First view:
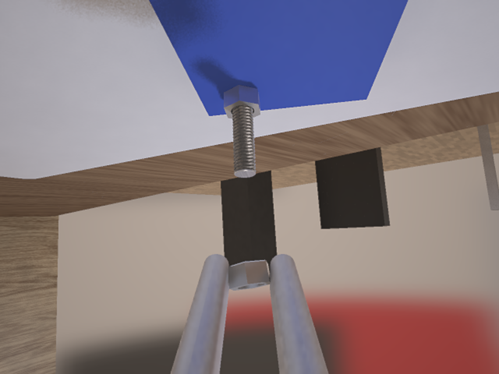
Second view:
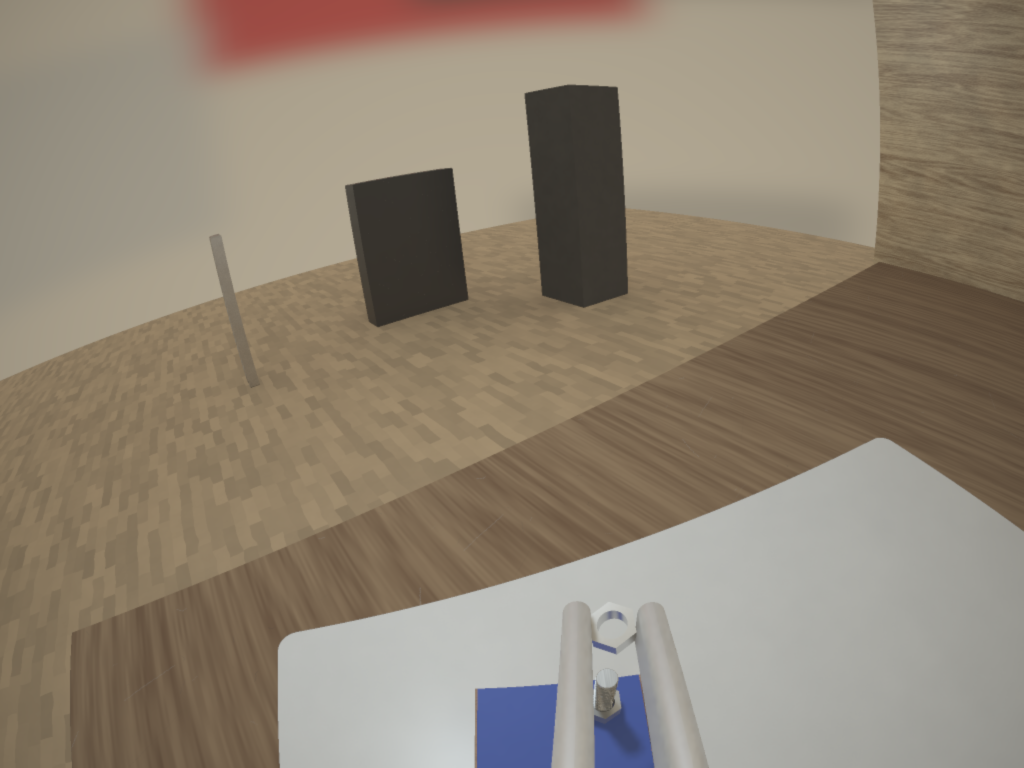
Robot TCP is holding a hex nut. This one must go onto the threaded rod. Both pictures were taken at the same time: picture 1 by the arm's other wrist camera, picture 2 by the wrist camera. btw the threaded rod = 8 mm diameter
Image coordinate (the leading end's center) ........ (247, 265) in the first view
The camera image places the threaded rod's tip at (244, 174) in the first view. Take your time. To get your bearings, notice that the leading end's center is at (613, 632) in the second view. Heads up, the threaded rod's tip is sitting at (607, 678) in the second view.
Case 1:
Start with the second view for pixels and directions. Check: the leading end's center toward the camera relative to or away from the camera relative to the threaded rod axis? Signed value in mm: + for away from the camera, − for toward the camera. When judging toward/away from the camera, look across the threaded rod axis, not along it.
2.5
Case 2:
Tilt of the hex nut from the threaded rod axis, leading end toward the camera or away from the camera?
away
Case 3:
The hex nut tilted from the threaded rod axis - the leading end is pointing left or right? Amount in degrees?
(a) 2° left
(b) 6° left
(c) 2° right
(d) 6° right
d
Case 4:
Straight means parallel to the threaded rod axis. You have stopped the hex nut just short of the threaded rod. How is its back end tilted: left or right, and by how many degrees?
Left, 6°
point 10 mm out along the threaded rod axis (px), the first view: (246, 201)
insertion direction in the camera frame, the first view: [-0.04, -0.96, 0.29]
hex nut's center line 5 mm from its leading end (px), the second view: (612, 626)
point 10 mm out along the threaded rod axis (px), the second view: (608, 667)
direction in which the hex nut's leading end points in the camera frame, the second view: [0.22, 0.72, 0.66]
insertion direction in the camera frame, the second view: [0.09, 0.81, 0.58]
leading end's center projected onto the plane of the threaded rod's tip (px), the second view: (607, 671)
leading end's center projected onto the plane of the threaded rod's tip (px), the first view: (244, 176)
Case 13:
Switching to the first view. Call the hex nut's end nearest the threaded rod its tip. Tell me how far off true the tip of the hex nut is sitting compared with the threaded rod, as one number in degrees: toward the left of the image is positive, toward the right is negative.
7°
